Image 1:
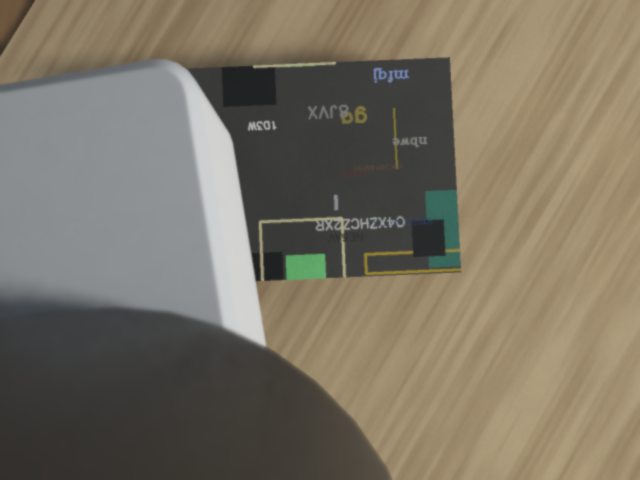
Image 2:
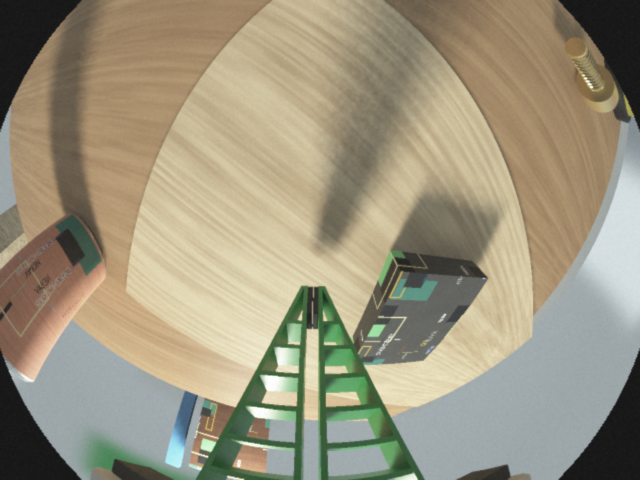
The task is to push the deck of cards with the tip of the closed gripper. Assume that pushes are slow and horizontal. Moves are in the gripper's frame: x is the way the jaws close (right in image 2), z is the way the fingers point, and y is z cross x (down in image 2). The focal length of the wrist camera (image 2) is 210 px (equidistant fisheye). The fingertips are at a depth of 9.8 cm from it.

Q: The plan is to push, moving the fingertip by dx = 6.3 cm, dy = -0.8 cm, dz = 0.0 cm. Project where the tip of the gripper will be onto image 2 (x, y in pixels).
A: [435, 280]

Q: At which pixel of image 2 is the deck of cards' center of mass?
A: [412, 320]

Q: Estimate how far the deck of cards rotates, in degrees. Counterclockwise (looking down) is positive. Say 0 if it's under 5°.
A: -32

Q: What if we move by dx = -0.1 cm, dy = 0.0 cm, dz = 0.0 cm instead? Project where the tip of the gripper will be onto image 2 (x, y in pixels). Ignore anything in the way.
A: [310, 294]
